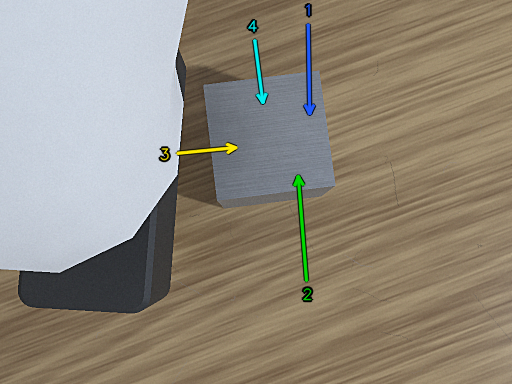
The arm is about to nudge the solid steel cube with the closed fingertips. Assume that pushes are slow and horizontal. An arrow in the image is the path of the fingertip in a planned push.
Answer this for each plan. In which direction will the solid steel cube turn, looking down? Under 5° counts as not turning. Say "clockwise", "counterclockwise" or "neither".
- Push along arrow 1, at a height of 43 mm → clockwise
